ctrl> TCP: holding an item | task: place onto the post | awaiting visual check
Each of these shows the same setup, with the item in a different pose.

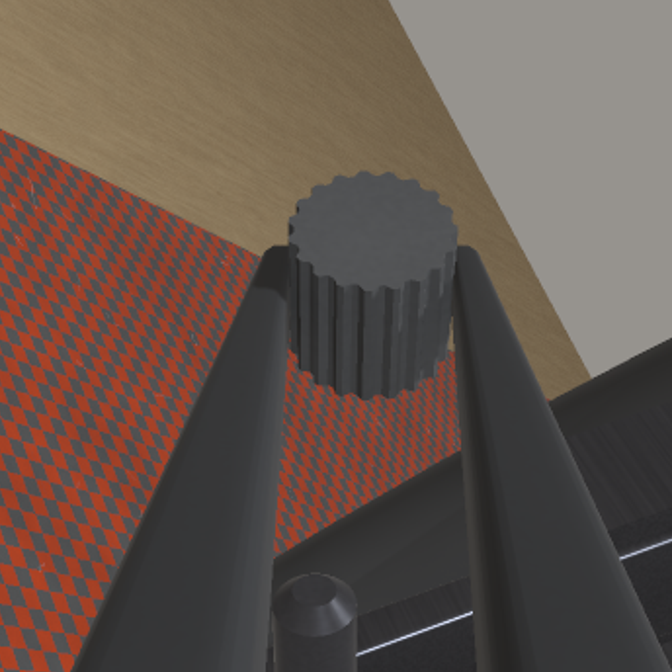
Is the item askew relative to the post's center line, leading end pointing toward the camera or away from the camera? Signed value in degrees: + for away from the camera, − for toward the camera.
9.6

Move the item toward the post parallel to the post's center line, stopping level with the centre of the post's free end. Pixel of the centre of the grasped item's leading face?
(366, 580)

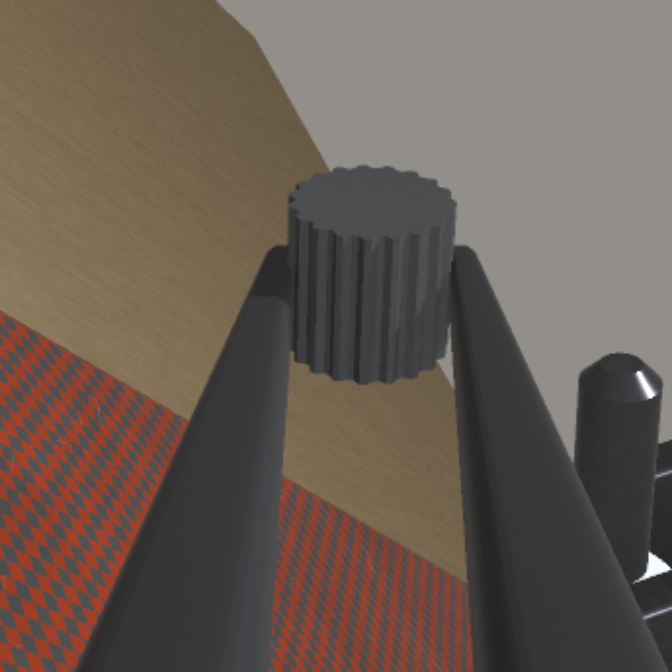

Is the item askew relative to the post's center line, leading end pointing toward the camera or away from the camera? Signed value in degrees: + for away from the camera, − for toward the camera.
1.7

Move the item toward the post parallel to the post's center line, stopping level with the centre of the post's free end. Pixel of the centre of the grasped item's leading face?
(366, 460)

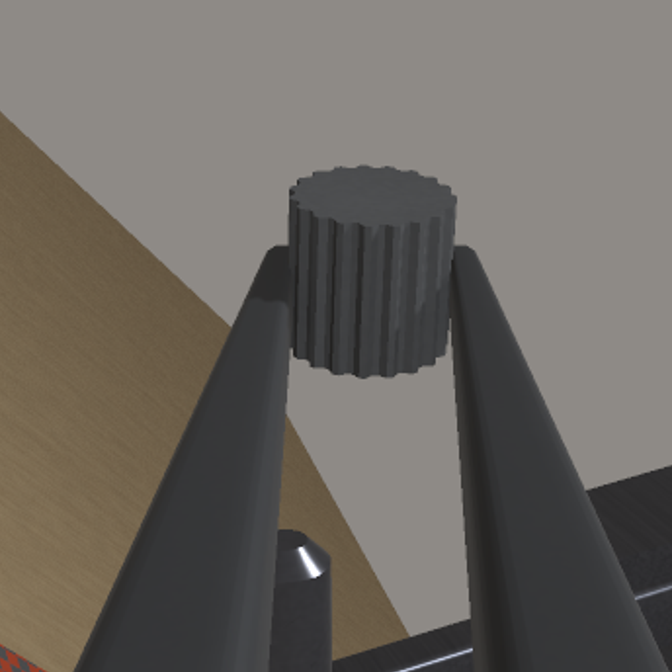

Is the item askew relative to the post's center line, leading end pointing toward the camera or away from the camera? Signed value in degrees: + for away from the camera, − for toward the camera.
6.9

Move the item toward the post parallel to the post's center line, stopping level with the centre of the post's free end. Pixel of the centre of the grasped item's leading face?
(366, 508)

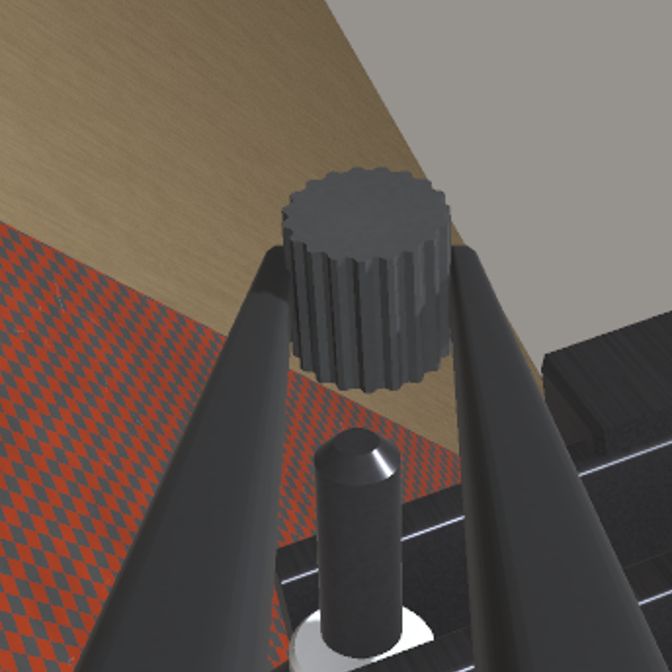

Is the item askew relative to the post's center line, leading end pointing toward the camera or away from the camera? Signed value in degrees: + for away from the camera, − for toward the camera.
4.4

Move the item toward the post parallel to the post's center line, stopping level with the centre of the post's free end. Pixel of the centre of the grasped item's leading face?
(374, 479)

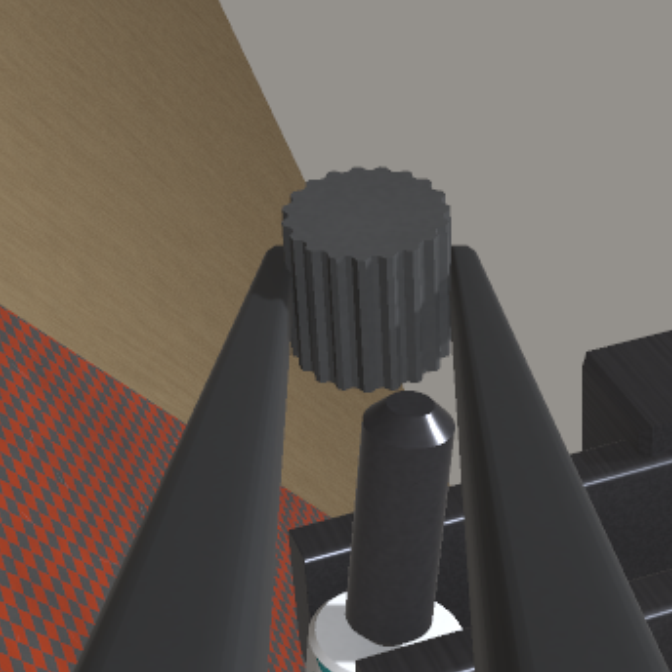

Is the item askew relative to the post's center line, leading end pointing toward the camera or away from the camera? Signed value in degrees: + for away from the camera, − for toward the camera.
7.6

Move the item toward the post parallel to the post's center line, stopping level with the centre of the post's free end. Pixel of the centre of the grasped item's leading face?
(367, 395)

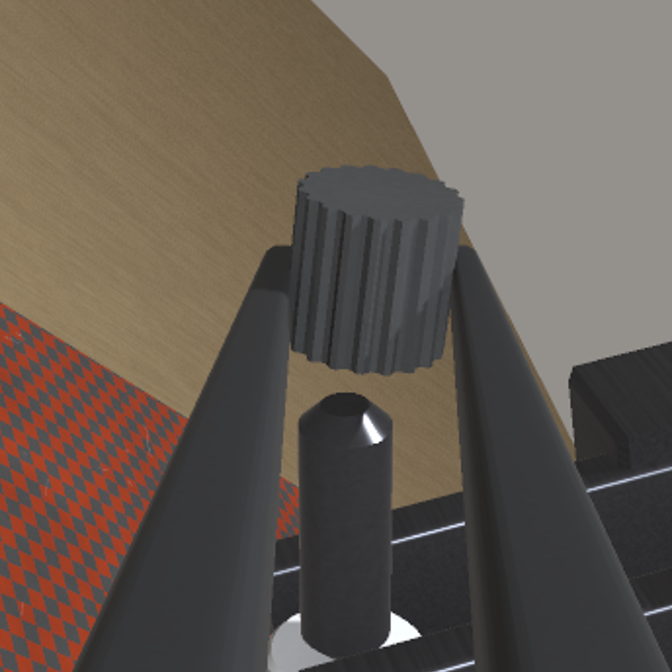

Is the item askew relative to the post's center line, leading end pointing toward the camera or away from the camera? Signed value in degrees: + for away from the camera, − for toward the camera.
-3.9

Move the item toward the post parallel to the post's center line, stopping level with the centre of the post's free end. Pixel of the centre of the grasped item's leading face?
(363, 393)
